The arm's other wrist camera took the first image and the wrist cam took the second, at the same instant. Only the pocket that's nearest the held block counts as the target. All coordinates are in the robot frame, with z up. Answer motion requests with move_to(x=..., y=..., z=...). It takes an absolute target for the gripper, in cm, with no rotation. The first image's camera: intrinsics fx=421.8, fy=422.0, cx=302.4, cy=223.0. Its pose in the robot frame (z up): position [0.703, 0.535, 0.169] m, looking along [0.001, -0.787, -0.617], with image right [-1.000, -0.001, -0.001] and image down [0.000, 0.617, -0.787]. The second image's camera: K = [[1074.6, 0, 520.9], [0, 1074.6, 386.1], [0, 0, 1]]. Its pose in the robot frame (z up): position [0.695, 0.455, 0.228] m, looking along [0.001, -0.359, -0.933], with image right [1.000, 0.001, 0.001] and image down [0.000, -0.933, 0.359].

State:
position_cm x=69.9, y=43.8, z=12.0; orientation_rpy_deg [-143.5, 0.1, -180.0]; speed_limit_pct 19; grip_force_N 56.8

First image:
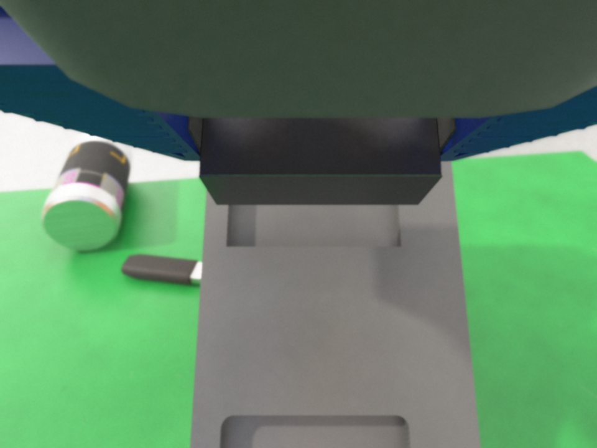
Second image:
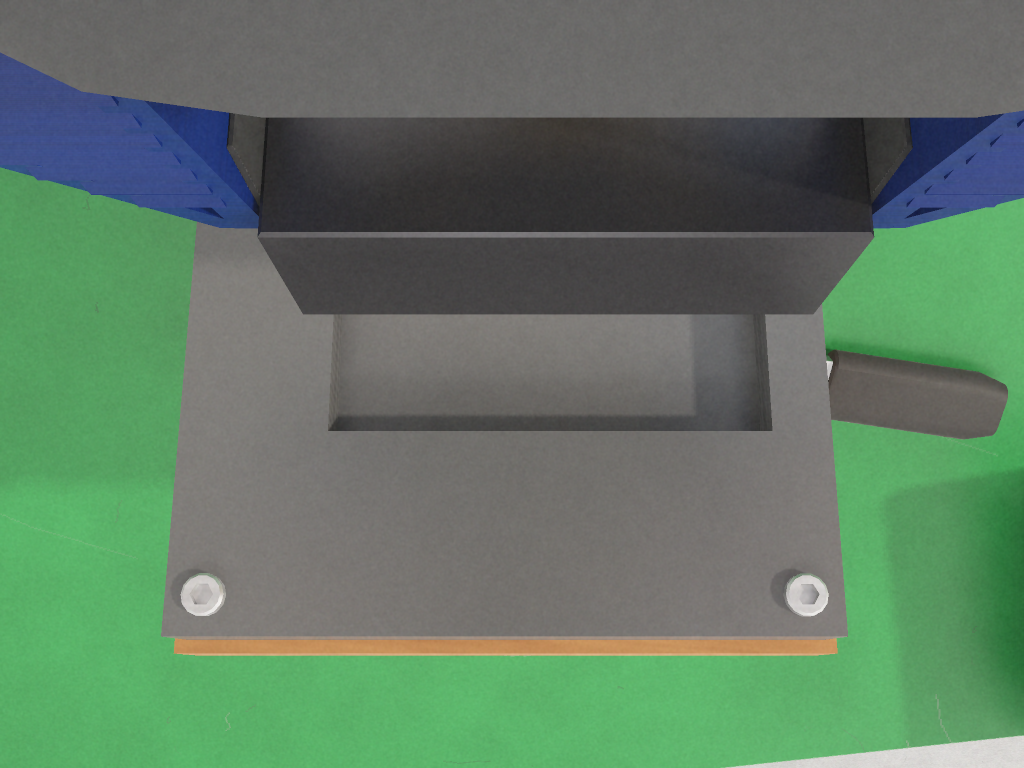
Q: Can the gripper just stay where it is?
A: move_to(x=69.9, y=43.8, z=12.0)
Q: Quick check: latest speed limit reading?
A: 19%
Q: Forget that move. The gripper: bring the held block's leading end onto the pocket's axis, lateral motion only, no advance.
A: move_to(x=69.9, y=43.8, z=12.0)
